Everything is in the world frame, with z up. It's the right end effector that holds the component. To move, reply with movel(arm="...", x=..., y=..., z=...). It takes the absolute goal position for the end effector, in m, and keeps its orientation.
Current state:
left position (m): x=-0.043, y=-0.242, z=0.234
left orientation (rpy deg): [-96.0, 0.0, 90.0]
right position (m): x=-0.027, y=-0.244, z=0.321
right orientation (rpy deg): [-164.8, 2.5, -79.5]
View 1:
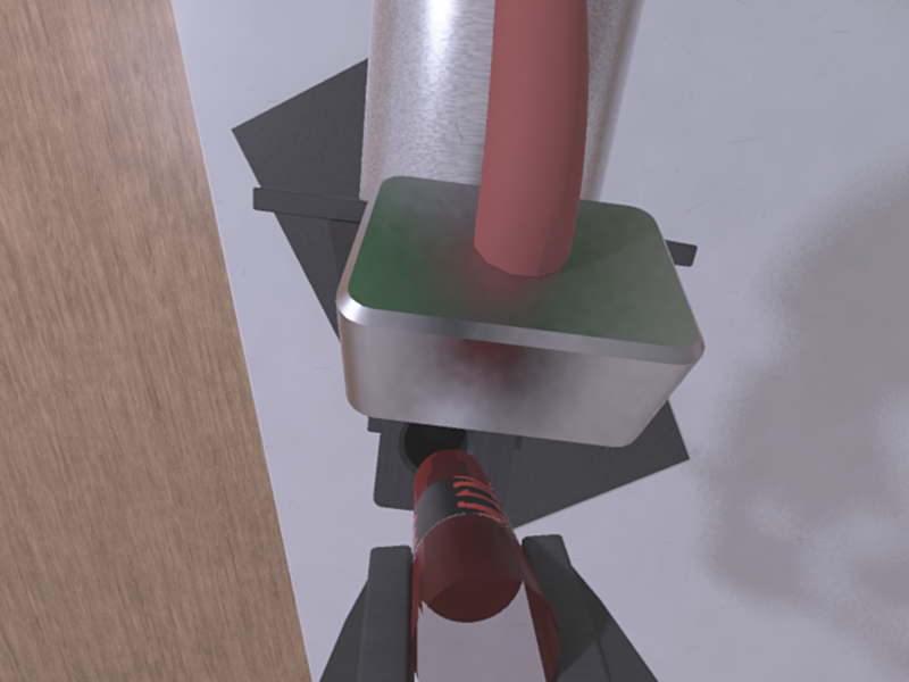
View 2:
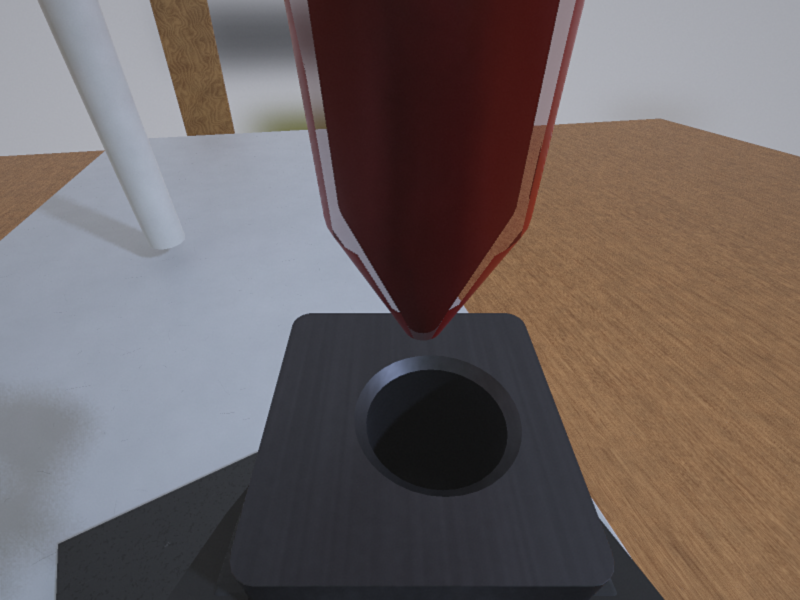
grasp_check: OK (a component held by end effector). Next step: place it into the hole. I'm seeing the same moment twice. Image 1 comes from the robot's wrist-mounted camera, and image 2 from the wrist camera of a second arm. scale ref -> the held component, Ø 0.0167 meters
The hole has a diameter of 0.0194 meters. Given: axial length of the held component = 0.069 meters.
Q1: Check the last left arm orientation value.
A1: [-96.0, 0.0, 90.0]
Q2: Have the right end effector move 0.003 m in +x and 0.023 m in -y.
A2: movel(arm="right", x=-0.024, y=-0.267, z=0.321)
